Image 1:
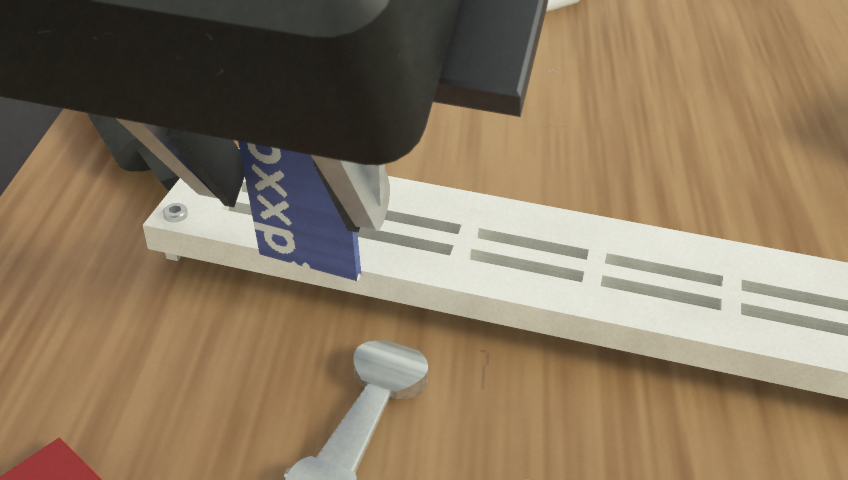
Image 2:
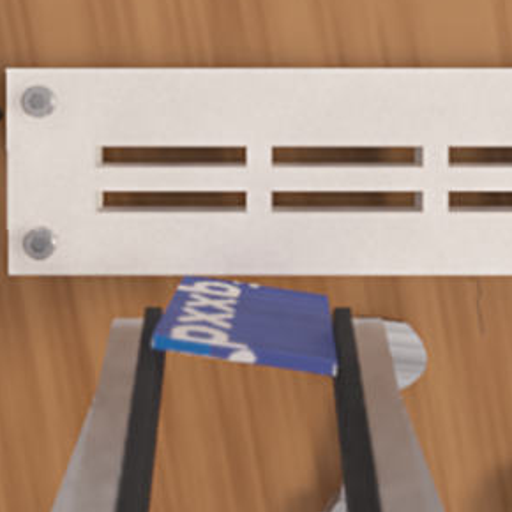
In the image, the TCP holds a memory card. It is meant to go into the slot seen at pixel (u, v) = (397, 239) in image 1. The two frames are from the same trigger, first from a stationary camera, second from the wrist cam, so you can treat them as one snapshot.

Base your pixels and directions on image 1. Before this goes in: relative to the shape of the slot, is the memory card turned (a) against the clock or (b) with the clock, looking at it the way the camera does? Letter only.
b
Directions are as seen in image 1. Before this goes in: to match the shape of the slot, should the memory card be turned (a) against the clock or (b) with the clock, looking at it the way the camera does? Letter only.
a
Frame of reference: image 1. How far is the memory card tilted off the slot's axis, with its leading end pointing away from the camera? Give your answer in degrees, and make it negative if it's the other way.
-0.6
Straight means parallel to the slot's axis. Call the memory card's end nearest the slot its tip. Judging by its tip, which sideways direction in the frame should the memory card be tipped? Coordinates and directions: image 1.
Left
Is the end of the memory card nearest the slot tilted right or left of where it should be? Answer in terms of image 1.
right
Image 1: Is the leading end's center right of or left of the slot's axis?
Left
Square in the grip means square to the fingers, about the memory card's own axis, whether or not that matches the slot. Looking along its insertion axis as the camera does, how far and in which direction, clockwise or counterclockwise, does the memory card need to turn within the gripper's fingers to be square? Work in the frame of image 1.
It needs to turn 7.7° counterclockwise in the fingers.
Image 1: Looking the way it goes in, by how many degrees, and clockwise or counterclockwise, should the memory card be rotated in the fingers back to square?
It should be rotated 7.7° counterclockwise back to square.
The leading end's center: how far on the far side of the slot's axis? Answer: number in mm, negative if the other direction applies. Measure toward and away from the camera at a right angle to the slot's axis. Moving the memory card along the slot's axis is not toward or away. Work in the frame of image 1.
-8.8
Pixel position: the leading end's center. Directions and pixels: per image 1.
(309, 265)
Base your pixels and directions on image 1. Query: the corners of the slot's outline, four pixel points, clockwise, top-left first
(346, 223), (454, 245), (450, 255), (341, 233)
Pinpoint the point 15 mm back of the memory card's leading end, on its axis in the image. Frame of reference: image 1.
(302, 211)
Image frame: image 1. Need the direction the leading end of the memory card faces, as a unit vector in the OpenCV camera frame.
[0.03, 0.76, 0.65]
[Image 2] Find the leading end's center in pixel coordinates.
(255, 290)
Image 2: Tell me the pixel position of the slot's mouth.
(347, 201)
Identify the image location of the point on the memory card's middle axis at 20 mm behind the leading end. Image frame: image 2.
(248, 326)
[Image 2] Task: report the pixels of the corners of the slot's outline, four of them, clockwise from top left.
(270, 190), (423, 190), (423, 212), (270, 212)
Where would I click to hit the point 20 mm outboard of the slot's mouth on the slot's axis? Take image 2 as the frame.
(363, 221)
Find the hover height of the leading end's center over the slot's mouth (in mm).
0.8 mm
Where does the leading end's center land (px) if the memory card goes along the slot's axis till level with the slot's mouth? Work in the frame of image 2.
(255, 289)
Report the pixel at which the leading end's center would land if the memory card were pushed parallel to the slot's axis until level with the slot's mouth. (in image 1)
(310, 268)
